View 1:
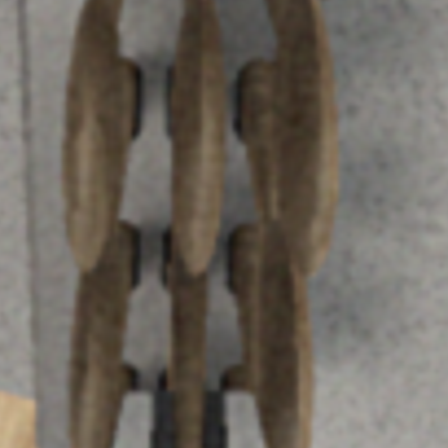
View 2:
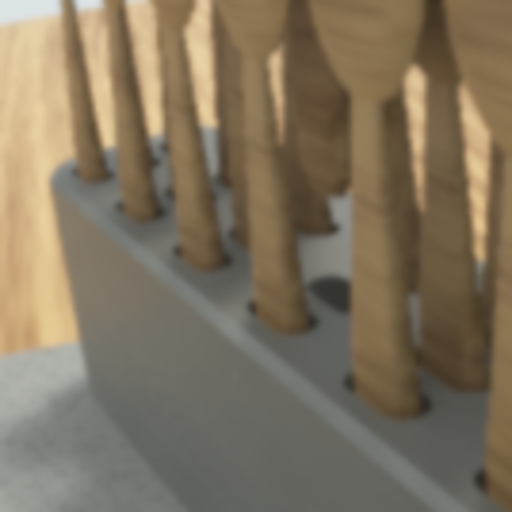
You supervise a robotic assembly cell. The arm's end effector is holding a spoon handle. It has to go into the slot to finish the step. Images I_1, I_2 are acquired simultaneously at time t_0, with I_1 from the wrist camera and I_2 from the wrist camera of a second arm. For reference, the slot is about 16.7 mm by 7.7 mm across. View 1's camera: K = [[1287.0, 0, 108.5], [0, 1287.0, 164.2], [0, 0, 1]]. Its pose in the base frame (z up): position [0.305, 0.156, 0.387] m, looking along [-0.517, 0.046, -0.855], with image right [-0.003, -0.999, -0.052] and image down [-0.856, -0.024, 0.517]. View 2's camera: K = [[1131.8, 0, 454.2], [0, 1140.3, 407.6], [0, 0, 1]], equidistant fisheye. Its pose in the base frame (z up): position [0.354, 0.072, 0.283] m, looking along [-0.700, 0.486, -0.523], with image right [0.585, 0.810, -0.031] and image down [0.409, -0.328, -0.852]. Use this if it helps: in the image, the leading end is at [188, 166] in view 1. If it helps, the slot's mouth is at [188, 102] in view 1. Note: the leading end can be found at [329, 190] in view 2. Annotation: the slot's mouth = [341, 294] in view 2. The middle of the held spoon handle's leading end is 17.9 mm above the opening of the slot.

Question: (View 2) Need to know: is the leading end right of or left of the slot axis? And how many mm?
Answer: left, 0.6 mm
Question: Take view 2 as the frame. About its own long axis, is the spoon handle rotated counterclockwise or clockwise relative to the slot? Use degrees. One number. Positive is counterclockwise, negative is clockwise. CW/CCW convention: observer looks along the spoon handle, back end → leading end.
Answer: 0
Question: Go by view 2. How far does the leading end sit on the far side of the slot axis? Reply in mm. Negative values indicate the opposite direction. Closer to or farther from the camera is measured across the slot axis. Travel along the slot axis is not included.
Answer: 1.2
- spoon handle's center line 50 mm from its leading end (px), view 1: [188, 384]
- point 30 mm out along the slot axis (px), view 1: [189, 202]
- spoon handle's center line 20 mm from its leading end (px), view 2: [320, 69]
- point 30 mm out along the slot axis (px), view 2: [327, 119]
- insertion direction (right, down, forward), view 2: [0.03, 0.85, 0.52]
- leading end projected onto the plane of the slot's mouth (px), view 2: [338, 291]
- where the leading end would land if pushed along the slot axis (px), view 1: [188, 109]
